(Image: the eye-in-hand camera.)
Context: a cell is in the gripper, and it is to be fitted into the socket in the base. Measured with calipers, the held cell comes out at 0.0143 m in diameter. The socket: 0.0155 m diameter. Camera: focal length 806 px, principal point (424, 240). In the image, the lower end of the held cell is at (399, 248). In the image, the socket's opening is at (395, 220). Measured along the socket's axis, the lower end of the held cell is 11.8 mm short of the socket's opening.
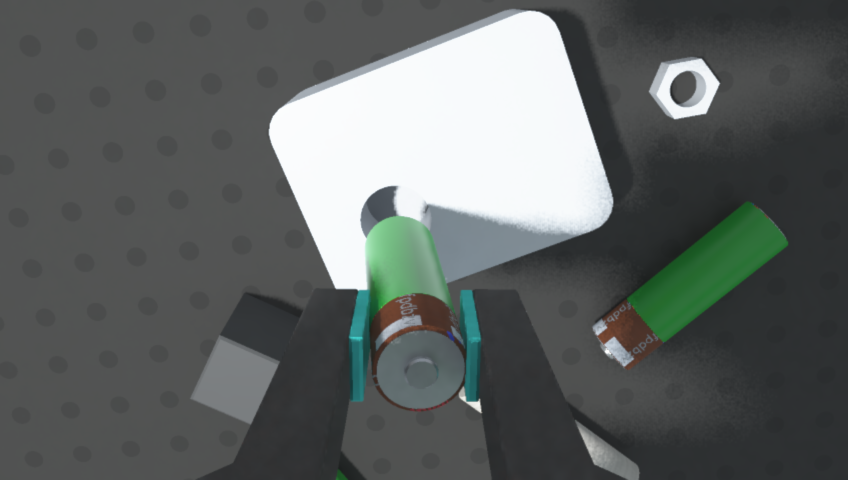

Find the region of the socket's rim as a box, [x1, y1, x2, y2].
[360, 185, 431, 254]
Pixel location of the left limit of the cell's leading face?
(364, 246)
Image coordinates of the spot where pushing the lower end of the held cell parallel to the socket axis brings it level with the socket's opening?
(400, 232)
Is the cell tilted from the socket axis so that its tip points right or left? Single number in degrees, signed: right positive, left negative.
-5
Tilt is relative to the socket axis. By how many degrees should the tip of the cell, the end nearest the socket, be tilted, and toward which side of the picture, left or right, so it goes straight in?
5° to the right
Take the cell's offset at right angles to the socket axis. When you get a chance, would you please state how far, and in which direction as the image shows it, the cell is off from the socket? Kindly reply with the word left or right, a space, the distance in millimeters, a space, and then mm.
right 1 mm
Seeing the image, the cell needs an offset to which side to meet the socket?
The left
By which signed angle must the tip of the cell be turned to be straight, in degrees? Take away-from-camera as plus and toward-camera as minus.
+3°
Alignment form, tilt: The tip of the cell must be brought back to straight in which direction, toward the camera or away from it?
The tip must be brought back 3° away from the camera.
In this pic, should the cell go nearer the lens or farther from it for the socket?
Nearer
